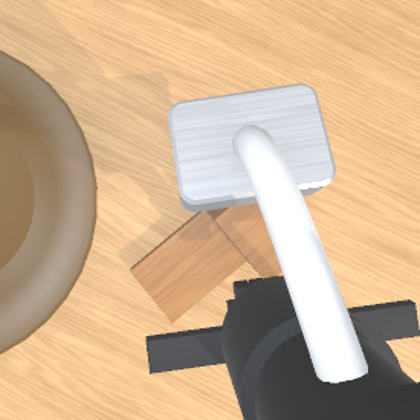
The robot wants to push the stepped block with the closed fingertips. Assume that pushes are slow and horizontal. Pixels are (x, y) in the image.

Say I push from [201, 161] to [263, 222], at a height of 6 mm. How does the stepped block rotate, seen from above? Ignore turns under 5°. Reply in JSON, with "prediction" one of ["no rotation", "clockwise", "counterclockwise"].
{"prediction": "clockwise"}
